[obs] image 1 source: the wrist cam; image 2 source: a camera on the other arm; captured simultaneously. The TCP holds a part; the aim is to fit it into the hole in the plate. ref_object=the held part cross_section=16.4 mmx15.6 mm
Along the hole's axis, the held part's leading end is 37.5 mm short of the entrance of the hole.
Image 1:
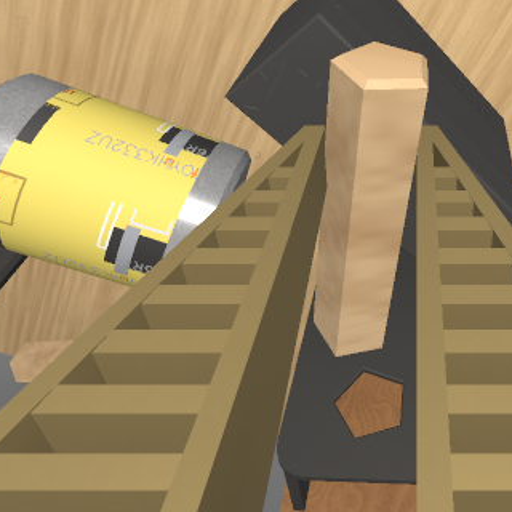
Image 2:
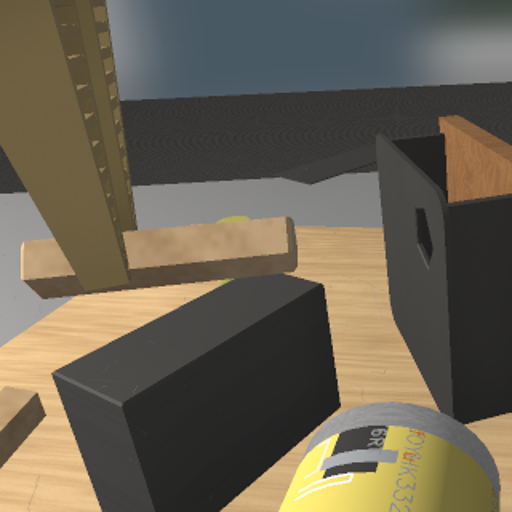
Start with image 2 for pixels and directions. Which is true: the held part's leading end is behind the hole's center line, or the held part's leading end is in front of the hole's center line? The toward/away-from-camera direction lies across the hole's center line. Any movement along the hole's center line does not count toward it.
in front
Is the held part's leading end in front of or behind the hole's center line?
in front
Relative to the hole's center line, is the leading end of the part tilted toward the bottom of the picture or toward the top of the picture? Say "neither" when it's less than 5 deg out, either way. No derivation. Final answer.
neither
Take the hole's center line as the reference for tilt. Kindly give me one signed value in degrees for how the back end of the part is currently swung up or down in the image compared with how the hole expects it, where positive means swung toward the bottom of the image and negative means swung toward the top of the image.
-3°
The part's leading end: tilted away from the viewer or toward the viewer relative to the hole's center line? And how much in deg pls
8 deg toward
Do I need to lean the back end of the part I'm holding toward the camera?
Yes.
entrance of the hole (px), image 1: [371, 401]
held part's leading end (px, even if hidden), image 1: [351, 328]
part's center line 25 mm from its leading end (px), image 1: [361, 248]
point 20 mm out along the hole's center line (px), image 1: [367, 355]
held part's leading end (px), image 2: [294, 241]
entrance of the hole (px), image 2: [423, 235]
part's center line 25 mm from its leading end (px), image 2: [200, 250]
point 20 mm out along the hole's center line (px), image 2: [357, 246]
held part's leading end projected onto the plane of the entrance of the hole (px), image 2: [423, 221]
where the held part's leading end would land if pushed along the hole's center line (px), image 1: [361, 421]
